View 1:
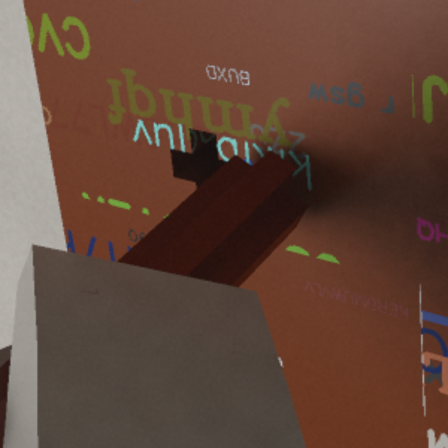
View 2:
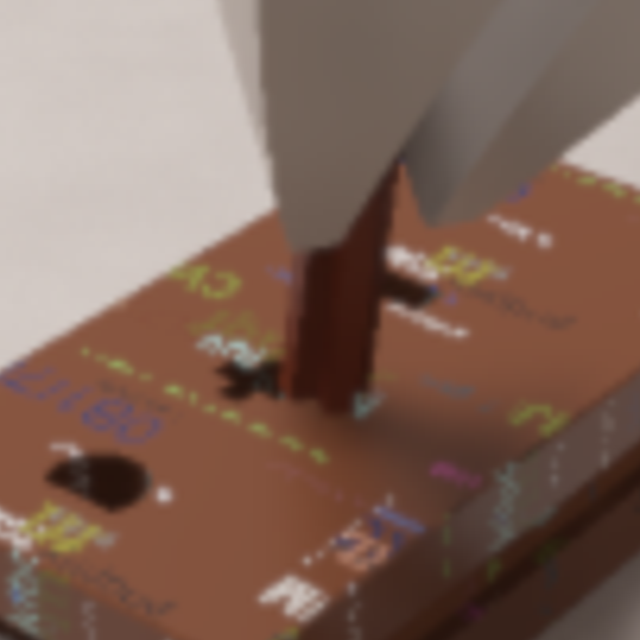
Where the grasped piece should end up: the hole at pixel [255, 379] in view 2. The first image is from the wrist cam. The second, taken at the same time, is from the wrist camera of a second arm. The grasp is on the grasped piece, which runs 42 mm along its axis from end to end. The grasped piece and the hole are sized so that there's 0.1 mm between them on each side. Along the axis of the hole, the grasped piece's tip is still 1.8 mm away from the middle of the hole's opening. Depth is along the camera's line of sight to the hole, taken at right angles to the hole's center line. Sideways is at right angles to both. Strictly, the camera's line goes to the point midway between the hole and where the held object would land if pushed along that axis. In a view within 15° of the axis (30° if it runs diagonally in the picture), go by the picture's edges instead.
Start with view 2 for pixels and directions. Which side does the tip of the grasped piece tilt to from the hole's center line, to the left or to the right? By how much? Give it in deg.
5° left
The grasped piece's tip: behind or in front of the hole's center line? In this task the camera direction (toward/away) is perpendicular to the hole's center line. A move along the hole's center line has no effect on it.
In front
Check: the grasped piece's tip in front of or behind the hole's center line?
In front
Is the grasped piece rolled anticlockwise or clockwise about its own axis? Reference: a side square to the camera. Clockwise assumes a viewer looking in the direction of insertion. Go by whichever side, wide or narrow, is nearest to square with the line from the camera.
Anticlockwise
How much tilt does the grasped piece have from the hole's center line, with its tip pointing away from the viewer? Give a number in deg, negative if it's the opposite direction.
+4
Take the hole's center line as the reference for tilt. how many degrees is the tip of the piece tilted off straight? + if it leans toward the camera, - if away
-4°
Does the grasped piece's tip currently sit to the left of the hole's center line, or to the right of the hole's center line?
Right
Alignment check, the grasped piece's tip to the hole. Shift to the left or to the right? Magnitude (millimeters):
6 mm left
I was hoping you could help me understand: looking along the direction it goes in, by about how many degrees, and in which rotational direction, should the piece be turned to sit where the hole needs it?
30° counterclockwise
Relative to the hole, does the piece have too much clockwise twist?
Yes.
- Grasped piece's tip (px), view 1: (265, 190)
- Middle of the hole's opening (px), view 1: (207, 171)
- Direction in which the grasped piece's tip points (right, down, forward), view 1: [0.53, -0.49, 0.69]
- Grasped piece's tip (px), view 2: (324, 388)
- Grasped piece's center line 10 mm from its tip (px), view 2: (336, 290)
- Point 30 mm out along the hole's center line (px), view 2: (251, 65)
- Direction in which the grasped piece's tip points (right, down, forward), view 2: [-0.07, 0.85, 0.52]
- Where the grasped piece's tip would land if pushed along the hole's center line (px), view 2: (324, 406)
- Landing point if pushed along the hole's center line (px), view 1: (277, 181)
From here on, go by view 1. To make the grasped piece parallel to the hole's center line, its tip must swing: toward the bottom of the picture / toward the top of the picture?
Down
